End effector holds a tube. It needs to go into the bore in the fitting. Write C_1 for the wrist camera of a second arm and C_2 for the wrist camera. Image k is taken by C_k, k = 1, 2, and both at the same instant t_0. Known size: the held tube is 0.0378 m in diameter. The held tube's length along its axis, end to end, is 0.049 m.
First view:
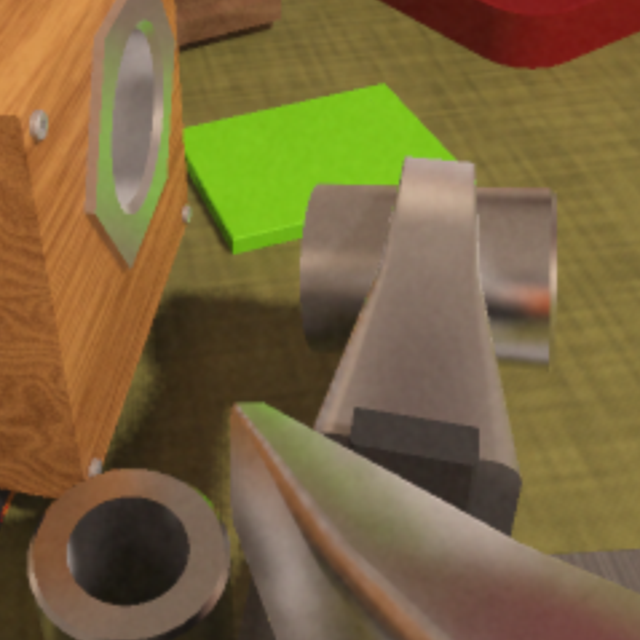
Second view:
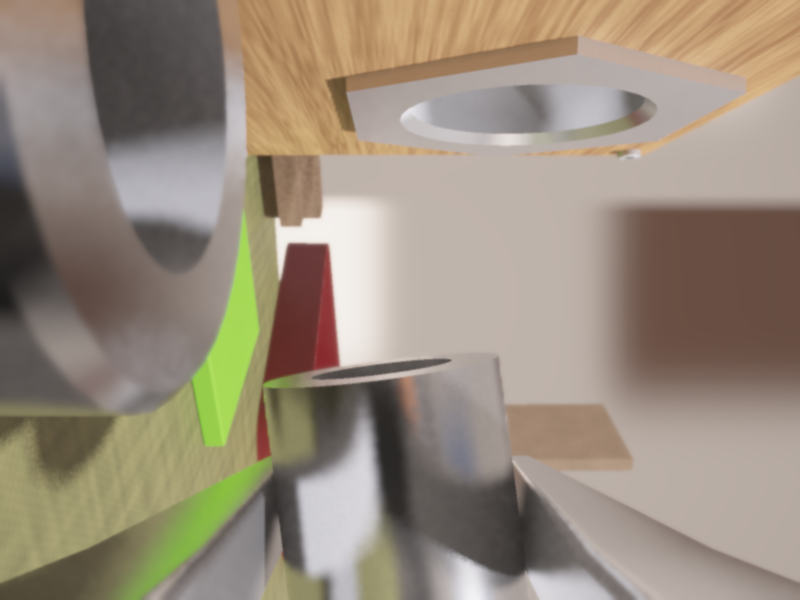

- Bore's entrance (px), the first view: (139, 117)
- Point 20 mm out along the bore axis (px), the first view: (224, 124)
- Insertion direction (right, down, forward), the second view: [0.00, -1.00, -0.02]
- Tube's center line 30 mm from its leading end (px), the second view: (404, 554)
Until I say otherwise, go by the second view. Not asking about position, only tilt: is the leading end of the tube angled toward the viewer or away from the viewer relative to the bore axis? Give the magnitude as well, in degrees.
Away, 2°
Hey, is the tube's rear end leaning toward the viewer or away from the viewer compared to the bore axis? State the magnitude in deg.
Toward, 2°
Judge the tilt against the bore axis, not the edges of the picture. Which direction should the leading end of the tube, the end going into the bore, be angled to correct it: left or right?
right
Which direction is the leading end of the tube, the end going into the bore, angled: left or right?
left
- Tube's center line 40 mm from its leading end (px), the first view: (508, 277)
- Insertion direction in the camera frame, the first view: [-0.95, -0.09, 0.29]
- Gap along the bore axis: 43.6 mm
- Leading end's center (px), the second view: (381, 368)
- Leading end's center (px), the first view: (317, 267)
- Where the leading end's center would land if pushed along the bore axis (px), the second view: (381, 96)
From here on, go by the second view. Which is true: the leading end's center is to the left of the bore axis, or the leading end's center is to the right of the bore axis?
Left
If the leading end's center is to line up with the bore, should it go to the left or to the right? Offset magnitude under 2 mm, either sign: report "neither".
Right
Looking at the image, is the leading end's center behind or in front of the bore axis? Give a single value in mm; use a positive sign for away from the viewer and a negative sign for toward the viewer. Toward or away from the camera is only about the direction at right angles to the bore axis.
-18.3
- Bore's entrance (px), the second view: (524, 120)
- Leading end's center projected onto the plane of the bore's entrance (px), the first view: (131, 246)
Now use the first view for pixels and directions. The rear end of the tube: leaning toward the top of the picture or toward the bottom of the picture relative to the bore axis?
Up
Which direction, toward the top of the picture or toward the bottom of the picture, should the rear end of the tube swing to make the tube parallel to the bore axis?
Down
